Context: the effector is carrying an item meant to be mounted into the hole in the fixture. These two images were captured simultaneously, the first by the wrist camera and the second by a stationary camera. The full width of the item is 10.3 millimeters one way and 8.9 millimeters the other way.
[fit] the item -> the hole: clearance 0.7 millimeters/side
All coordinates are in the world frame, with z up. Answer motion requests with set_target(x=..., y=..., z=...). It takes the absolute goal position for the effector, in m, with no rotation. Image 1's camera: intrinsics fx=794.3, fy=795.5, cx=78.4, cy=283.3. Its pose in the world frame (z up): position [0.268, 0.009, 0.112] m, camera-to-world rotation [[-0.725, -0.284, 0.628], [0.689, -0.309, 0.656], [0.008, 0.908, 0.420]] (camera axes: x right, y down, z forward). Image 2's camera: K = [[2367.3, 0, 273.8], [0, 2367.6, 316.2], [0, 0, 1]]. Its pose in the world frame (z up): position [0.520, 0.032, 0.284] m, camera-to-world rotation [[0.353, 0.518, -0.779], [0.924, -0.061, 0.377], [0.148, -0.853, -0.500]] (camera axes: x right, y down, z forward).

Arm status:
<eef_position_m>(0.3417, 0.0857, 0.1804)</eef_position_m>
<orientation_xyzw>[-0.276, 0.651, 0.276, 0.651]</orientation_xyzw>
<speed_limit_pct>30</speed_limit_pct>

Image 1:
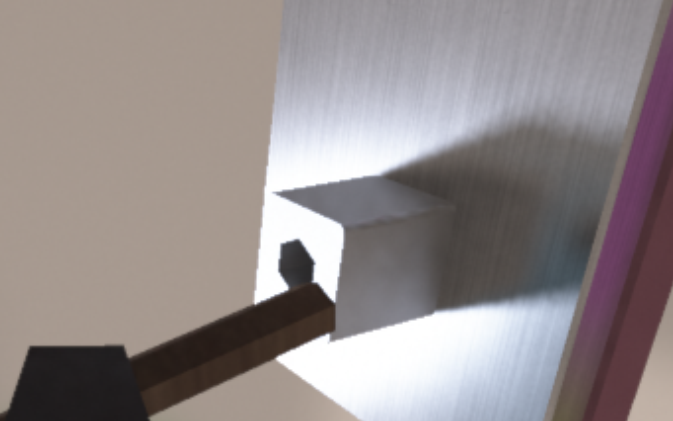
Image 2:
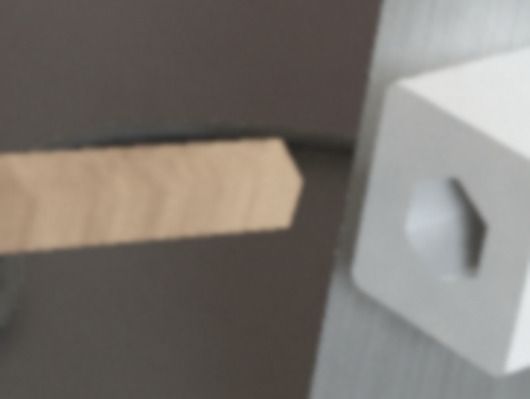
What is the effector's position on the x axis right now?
0.3417

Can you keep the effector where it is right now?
set_target(x=0.3417, y=0.0857, z=0.1804)
